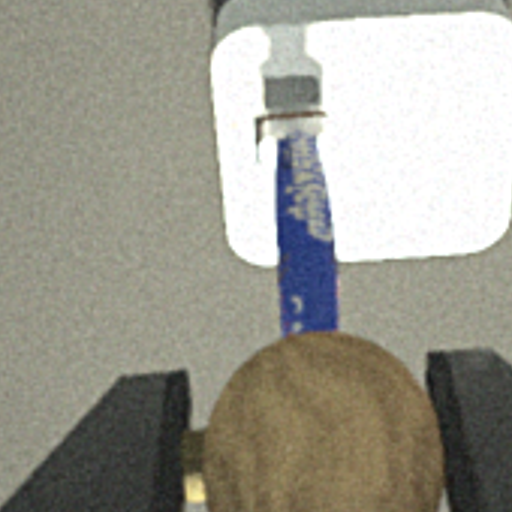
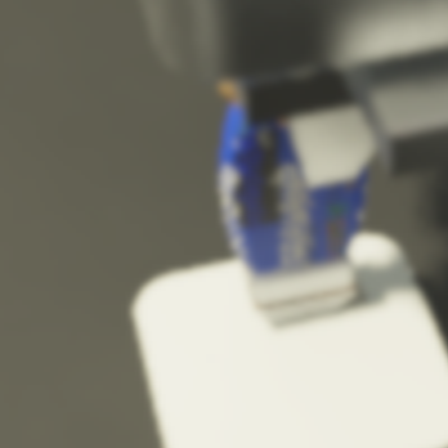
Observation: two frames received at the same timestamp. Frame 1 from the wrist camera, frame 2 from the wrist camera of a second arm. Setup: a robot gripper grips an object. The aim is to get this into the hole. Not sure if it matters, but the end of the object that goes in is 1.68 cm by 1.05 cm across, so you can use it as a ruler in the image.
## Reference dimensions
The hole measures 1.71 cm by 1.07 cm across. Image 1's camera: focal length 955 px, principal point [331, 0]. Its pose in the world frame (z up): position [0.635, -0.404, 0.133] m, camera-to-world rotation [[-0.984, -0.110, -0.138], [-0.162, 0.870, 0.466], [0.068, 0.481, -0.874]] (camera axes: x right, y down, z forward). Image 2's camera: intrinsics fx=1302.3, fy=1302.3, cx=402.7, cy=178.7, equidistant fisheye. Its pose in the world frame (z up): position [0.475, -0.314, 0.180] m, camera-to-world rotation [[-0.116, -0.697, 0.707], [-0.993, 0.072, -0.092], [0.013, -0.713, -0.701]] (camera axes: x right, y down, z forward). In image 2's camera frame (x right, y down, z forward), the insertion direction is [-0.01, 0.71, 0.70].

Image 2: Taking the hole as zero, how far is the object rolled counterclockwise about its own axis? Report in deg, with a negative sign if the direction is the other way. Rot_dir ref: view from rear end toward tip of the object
0
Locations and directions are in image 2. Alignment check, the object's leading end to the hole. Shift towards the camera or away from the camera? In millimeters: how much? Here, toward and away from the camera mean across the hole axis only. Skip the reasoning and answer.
1.8 mm away
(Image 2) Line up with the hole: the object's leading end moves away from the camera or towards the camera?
away
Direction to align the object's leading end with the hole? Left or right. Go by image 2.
right
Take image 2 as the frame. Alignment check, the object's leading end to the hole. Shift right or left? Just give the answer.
right
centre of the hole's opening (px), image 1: [286, 122]
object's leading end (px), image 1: [295, 137]
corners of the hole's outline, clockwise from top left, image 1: [248, 78], [319, 74], [322, 163], [255, 167]
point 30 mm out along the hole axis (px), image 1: [293, 261]
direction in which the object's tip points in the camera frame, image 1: [-0.08, -0.46, 0.89]
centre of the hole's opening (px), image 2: [312, 292]
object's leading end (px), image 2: [298, 299]
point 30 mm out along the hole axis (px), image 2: [304, 164]
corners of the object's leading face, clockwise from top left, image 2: [256, 290], [328, 275], [340, 309], [267, 324]
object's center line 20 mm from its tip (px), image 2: [296, 218]
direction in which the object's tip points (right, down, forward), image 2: [-0.04, 0.71, 0.71]
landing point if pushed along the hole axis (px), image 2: [298, 301]
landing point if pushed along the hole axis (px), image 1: [295, 135]
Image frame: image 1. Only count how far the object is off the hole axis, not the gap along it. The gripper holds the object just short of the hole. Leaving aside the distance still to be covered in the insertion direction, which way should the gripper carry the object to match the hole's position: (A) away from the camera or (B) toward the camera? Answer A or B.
B
